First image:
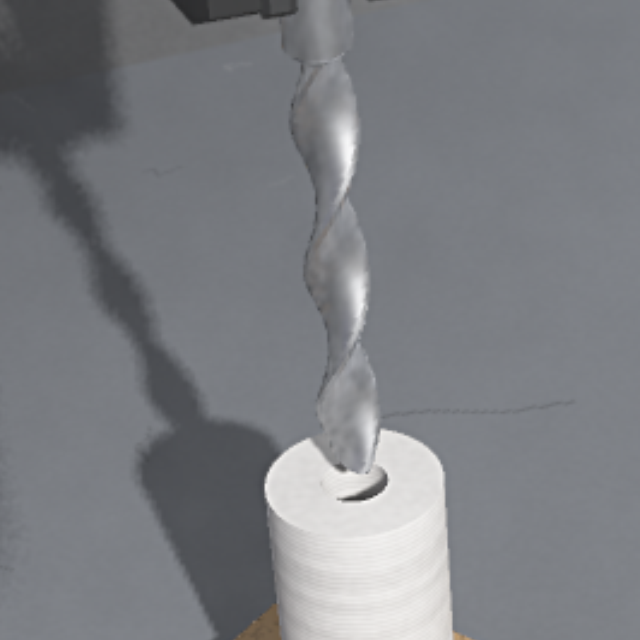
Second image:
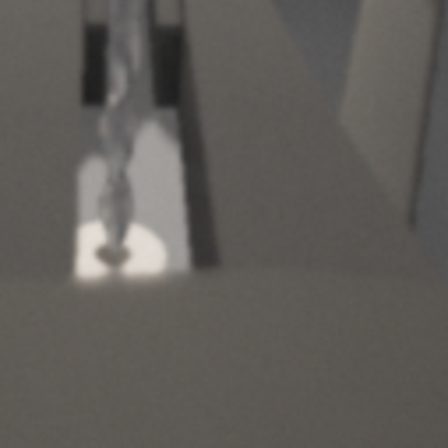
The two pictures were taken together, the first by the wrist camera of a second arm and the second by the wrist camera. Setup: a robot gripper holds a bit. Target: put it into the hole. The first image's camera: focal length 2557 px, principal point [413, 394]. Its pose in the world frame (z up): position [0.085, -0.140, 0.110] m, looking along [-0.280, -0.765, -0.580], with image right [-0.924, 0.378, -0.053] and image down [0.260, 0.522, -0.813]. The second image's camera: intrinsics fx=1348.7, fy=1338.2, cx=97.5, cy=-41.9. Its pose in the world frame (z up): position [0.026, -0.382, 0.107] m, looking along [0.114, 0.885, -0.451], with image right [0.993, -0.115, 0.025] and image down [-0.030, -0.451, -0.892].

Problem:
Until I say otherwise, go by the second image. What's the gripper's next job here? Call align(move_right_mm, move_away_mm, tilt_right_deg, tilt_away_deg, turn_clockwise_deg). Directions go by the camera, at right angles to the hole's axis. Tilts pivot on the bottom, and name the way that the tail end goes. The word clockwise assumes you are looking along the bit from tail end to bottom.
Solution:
align(0.0, 0.0, 0, 0, 0)
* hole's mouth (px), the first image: [354, 481]
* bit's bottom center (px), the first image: [352, 457]
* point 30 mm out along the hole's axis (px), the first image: [319, 67]
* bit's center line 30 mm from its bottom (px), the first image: [317, 38]
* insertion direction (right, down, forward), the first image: [0.05, 0.81, 0.58]
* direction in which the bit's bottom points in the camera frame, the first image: [0.05, 0.81, 0.58]
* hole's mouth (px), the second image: [113, 253]
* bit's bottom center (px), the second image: [113, 240]
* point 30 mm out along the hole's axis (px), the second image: [122, 20]
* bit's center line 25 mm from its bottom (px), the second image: [121, 46]
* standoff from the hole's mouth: 2 mm
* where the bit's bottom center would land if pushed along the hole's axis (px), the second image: [113, 253]
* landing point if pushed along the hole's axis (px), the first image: [354, 481]
